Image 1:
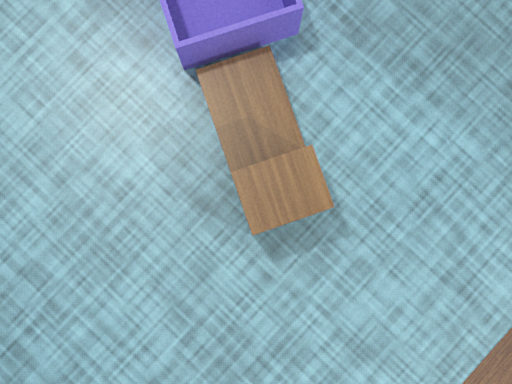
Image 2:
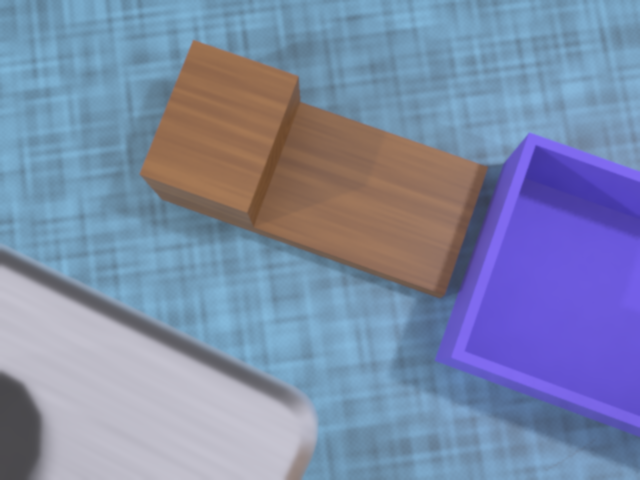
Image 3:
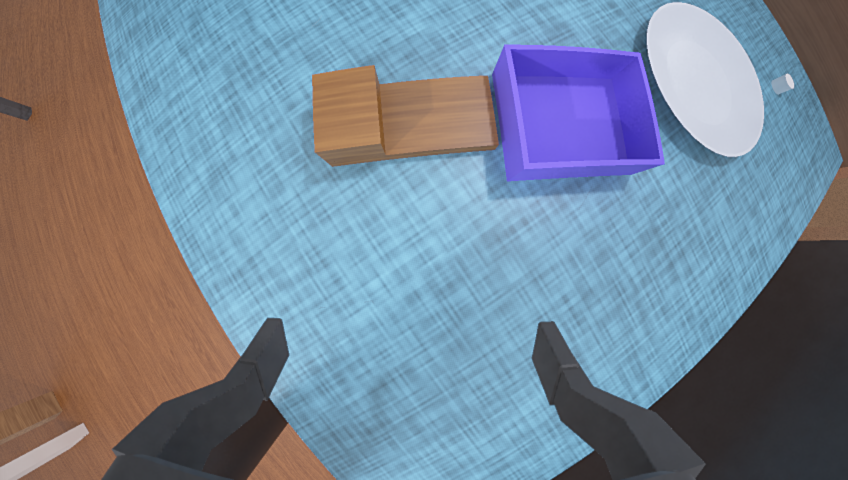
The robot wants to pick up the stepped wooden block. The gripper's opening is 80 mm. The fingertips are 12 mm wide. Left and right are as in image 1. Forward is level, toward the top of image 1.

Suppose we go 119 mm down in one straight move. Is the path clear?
Yes.
